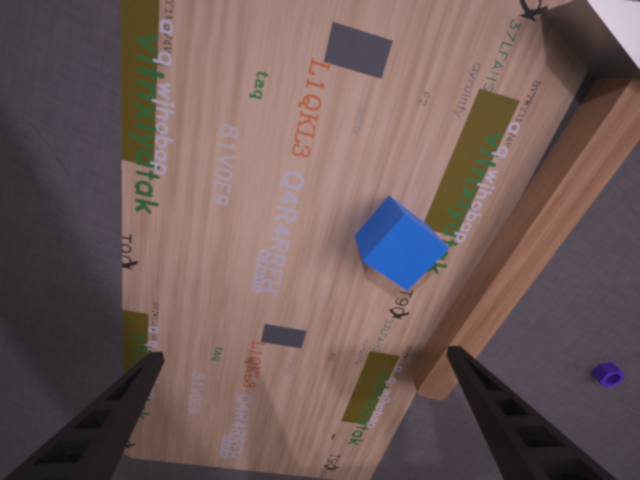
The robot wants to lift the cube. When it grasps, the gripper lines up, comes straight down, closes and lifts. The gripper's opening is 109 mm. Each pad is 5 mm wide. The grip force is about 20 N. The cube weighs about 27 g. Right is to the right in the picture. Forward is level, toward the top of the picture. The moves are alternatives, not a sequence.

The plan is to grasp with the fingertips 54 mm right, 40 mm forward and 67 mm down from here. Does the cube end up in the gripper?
No

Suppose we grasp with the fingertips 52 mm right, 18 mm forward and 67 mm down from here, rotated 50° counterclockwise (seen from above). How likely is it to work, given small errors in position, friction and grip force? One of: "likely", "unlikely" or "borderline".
likely

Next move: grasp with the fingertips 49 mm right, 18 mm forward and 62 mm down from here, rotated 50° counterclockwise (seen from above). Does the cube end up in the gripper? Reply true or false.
true
